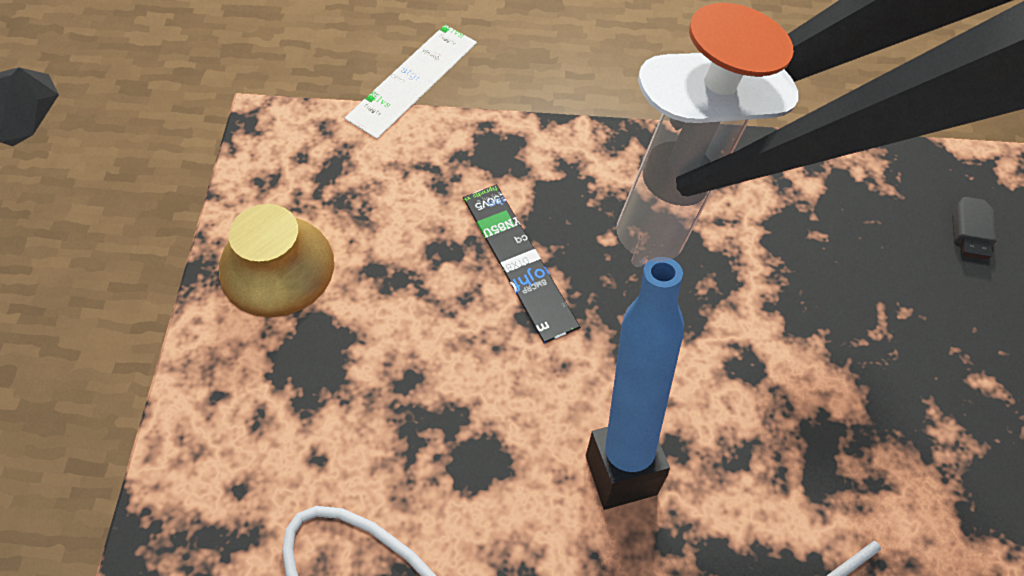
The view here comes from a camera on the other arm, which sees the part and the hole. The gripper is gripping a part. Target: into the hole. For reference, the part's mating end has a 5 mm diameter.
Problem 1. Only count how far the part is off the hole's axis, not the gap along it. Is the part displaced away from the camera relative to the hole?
Yes

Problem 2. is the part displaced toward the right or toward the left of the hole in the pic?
toward the left

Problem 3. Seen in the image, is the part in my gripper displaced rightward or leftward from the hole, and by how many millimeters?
Leftward, 9 mm

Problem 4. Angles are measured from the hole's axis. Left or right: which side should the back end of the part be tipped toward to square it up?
Left
